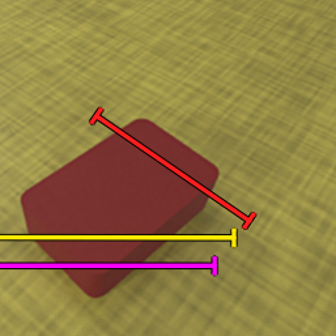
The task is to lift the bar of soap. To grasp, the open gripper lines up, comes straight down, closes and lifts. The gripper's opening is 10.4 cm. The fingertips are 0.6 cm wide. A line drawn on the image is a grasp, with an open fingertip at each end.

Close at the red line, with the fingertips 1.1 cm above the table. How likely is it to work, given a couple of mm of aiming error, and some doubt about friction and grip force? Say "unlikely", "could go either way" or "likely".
likely
